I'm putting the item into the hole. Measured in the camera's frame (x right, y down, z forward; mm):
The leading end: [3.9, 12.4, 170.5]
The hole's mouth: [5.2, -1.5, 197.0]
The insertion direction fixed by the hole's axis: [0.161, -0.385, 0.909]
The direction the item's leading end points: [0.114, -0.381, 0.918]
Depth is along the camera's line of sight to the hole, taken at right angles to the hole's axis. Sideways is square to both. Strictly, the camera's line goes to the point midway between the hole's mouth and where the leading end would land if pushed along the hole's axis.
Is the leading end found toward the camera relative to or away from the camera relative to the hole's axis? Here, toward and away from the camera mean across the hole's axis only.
away
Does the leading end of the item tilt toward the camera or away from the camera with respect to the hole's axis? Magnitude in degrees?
away, 1°
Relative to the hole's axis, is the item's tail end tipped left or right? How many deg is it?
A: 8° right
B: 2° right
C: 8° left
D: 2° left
B
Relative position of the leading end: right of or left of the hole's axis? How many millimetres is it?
right, 4.0 mm
